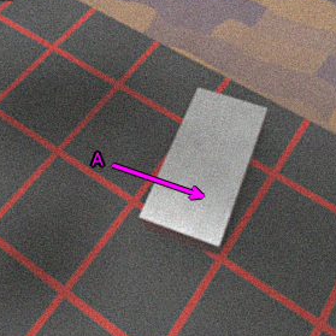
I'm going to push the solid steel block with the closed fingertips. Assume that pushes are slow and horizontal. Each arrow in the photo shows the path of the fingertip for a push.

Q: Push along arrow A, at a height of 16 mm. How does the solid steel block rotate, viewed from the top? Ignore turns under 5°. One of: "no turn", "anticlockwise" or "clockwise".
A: anticlockwise
